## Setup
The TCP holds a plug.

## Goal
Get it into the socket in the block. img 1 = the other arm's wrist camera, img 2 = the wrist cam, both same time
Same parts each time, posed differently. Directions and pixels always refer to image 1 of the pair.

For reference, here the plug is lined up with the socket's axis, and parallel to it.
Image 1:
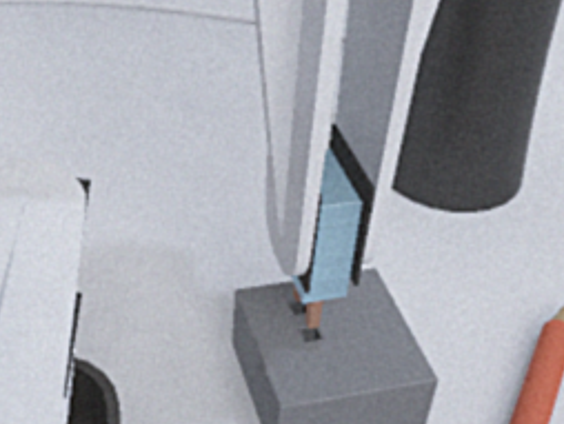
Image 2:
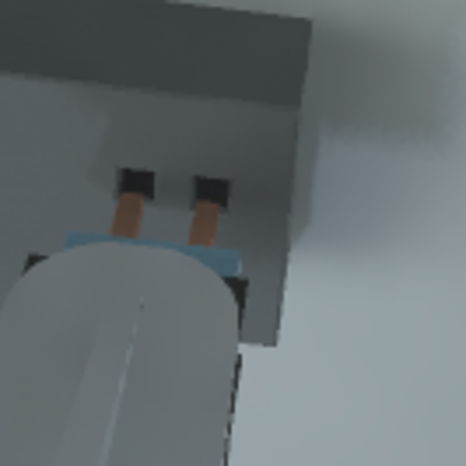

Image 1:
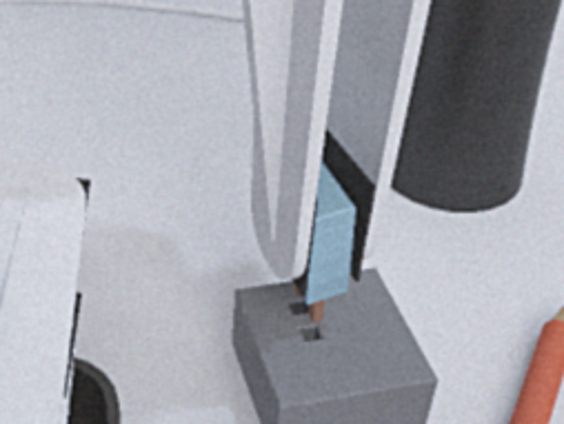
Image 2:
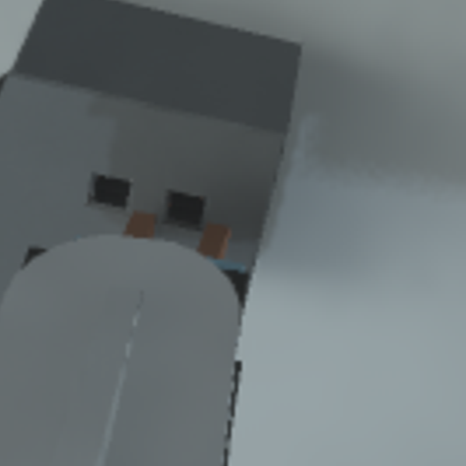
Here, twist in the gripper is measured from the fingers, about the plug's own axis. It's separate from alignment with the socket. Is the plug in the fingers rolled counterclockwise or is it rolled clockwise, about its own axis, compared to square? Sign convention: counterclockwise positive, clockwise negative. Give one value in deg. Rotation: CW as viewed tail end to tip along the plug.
0.2

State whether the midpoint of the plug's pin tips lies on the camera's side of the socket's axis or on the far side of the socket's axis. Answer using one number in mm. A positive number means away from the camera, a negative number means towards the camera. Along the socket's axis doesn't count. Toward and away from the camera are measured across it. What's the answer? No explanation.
4.4

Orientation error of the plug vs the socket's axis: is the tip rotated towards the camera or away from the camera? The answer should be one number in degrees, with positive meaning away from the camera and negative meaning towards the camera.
6.3

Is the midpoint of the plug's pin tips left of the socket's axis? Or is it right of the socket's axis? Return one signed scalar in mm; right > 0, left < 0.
0.2
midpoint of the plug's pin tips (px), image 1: [307, 303]
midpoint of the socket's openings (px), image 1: [304, 319]
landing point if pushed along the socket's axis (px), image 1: [307, 305]
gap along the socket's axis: 0.6 mm
